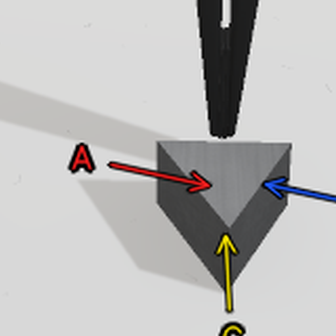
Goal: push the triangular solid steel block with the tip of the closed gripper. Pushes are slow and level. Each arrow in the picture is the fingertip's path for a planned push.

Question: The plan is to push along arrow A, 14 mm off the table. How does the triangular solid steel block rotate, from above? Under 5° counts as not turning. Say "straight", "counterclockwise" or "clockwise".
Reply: clockwise
